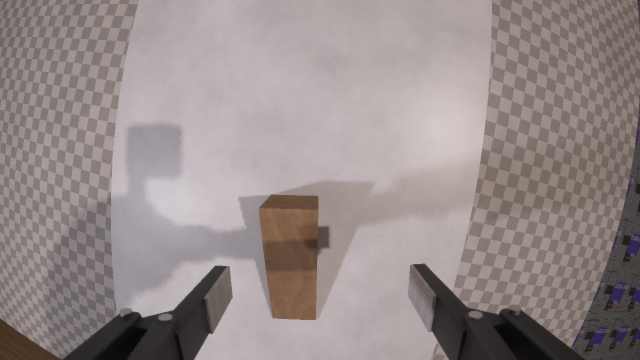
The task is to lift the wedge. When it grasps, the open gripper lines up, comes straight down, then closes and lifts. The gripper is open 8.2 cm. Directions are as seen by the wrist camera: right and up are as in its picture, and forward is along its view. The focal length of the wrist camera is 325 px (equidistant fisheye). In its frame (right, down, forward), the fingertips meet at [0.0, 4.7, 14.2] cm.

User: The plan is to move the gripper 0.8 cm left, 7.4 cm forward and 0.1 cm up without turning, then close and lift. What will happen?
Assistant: It's held firmly, and lifts cleanly.
